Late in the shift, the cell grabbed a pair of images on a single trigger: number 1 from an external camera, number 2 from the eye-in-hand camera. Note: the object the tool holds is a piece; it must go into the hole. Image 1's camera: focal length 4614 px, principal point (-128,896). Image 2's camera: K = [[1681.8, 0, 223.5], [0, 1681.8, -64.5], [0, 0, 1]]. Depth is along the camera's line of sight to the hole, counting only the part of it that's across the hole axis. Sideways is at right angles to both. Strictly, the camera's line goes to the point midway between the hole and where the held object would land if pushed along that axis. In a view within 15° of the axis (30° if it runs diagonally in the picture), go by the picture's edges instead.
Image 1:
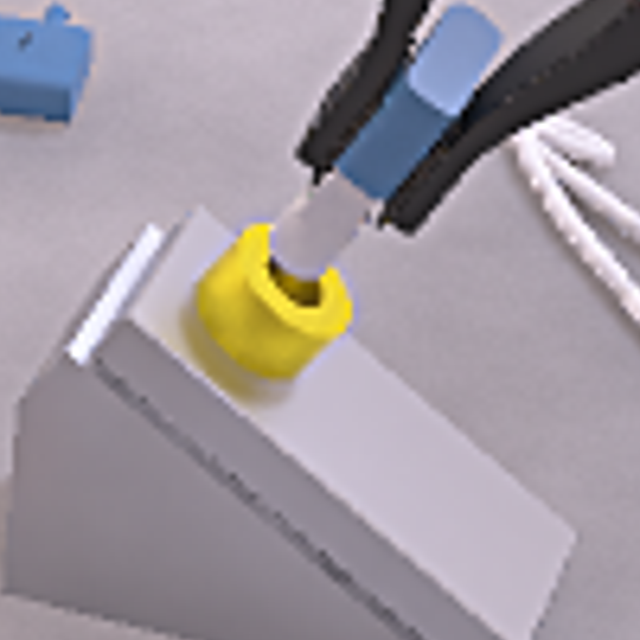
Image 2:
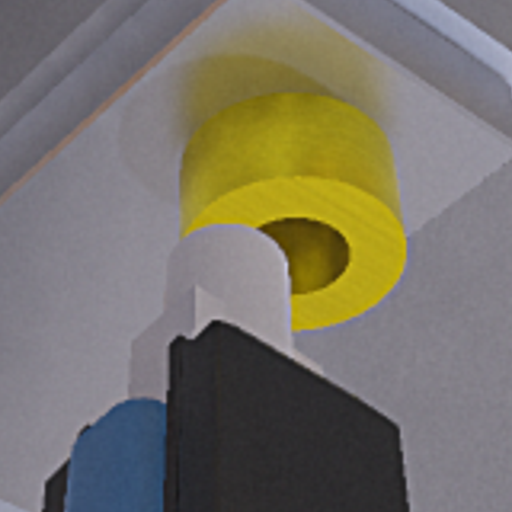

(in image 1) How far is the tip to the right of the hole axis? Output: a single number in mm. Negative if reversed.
-2.6

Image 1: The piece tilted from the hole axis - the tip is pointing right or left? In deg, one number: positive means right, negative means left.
4

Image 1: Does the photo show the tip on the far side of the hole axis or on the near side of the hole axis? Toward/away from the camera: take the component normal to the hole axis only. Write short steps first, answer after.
Image 1: tip at (296,252), hole at (295,279)
Image 2: tip at (226,269), hole at (293,257)
Let g be the gap along the axis, d the offset away from image 1's camera, and s the offset to the right in image 1
s ≈ -2.6 mm
In image 1 it looks 2.8 mm out along the axis: 0.85 g + 0.53 d = 2.8
In image 2 it looks -5.3 mm across the axis (right is positive): 0.61 d - 0.8 s = -5.3
Solving: g = 10.8 mm, d = -12.1 mm
Final answer: Near side

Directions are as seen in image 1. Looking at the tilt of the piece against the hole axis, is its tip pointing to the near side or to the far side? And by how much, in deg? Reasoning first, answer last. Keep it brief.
If it were straight, the piece would be seen about 58° from end-on
It's seen about 52° from end-on
Its back end leans 58 - 52 = 6° to the near side, so its tip points to the far side
Final answer: 6° to the far side
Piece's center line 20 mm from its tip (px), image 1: (372,160)
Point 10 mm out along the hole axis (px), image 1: (338,236)
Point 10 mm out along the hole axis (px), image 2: (299,348)
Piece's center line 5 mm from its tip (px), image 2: (227,312)
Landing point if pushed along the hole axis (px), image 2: (223,171)
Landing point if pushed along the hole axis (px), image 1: (249,299)
